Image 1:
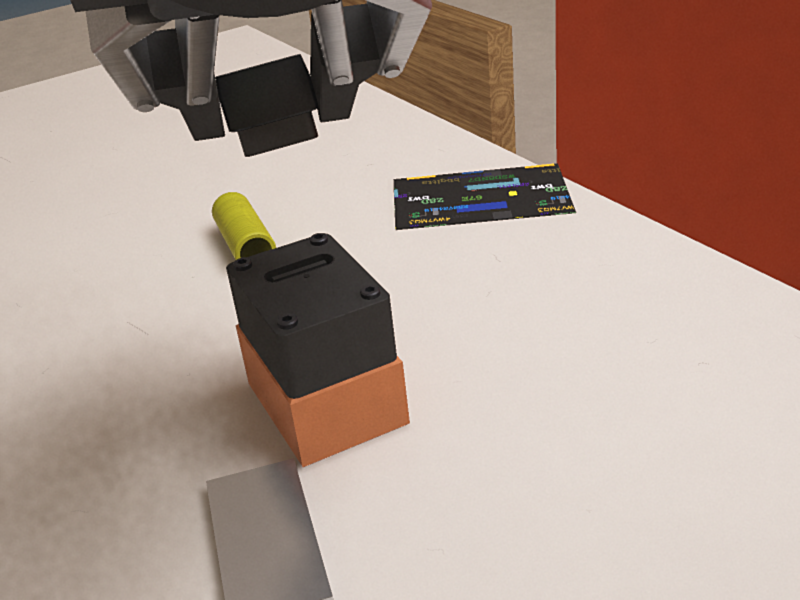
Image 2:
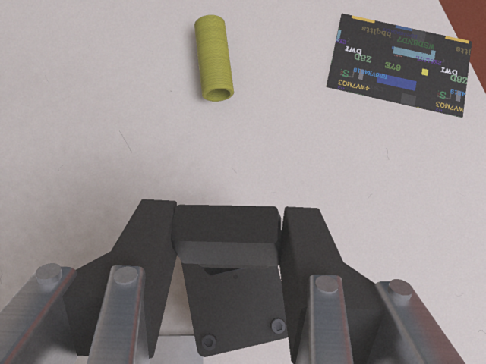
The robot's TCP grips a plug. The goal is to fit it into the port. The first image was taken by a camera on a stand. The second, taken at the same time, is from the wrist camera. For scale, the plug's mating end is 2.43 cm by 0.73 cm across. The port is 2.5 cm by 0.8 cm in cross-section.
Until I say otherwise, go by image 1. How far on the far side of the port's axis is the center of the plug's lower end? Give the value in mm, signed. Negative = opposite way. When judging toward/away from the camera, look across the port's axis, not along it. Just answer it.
0.2
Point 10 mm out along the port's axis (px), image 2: [231, 260]
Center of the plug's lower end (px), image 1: [281, 146]
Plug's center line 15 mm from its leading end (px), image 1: [268, 100]
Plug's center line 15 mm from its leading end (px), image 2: [229, 239]
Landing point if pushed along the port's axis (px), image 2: [235, 260]

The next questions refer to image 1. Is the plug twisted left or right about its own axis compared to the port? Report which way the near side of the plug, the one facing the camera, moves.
Left

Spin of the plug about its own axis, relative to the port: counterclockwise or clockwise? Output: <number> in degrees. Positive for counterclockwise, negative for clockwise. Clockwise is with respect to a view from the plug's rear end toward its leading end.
-15
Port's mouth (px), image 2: [232, 260]

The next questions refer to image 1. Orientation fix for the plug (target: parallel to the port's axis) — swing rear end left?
No

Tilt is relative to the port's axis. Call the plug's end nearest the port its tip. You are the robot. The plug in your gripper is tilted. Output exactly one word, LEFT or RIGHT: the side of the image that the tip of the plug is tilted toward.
RIGHT
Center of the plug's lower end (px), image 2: [234, 257]
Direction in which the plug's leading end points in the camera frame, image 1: [0.25, 0.93, 0.29]
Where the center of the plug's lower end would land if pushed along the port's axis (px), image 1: [302, 266]
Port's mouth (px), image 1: [299, 267]

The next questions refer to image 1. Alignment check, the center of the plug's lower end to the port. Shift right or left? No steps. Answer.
Left

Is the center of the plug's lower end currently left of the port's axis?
No

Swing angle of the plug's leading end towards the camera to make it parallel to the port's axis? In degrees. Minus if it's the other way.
-17

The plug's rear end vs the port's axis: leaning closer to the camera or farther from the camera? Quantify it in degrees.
17° farther
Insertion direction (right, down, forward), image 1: [0.09, 0.83, 0.54]

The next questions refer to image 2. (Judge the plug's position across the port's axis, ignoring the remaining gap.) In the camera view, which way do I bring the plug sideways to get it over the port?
To the left
